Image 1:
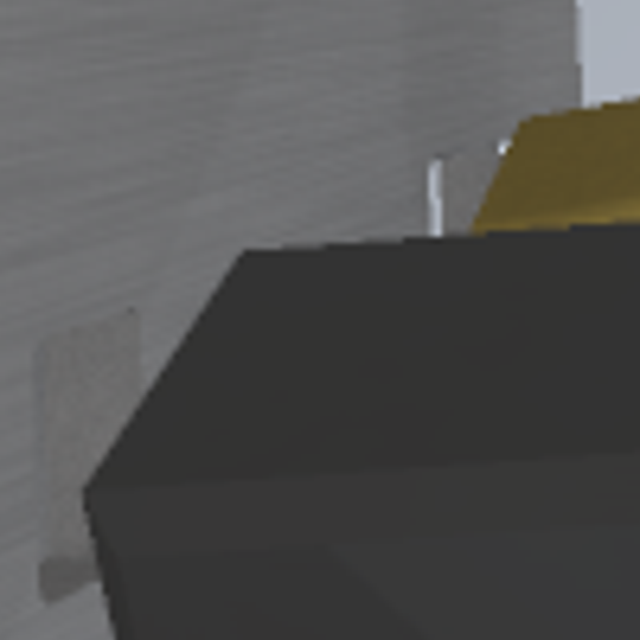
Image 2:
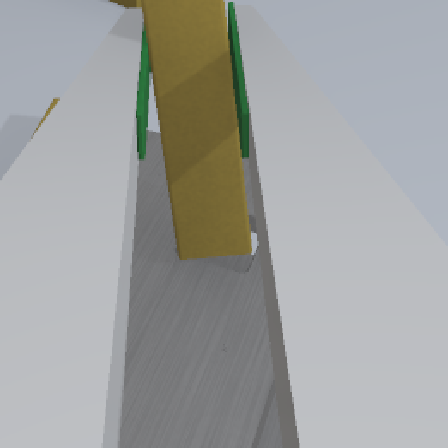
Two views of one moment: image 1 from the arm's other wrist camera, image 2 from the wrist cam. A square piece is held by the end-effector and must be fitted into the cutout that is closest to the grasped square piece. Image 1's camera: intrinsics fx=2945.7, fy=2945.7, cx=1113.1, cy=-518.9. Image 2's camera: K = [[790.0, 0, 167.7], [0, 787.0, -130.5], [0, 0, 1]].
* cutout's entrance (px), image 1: (477, 279)
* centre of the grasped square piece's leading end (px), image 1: (527, 276)
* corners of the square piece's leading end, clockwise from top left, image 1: (523, 113), (580, 320), (532, 450), (469, 229)
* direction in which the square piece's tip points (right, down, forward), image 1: [-0.98, 0.19, 0.07]
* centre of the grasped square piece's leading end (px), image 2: (213, 230)
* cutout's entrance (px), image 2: (222, 234)
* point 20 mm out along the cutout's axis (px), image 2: (220, 138)
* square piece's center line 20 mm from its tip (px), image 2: (200, 129)
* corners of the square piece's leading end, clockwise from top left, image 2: (178, 208), (246, 202), (252, 253), (178, 260)
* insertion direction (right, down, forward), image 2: [0.03, 0.95, 0.31]
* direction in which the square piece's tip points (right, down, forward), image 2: [0.12, 0.95, 0.28]
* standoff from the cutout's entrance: 4 mm
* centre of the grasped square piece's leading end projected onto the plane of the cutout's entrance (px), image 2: (214, 247)
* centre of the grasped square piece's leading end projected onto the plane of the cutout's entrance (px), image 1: (457, 282)
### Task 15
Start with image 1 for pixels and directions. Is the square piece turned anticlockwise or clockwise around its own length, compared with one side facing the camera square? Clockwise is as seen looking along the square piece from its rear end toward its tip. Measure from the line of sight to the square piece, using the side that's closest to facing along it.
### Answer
anticlockwise
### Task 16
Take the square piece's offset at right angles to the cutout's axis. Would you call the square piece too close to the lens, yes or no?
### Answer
Yes
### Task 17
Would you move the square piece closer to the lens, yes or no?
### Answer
No
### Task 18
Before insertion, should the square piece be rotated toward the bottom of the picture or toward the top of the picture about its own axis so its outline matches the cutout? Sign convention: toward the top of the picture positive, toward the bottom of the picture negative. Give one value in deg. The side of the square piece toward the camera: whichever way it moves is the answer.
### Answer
22
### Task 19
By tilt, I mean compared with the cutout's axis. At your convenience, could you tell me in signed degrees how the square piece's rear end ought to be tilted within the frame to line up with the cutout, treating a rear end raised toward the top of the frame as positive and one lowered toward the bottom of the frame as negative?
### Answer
-6°
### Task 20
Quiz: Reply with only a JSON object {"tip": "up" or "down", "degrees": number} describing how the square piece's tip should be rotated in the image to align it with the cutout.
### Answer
{"tip": "up", "degrees": 6}
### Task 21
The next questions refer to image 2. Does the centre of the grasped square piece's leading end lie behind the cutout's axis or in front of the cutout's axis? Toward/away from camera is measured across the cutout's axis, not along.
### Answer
in front
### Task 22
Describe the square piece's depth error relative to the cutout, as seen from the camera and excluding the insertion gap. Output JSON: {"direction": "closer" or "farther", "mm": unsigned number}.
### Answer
{"direction": "closer", "mm": 3}
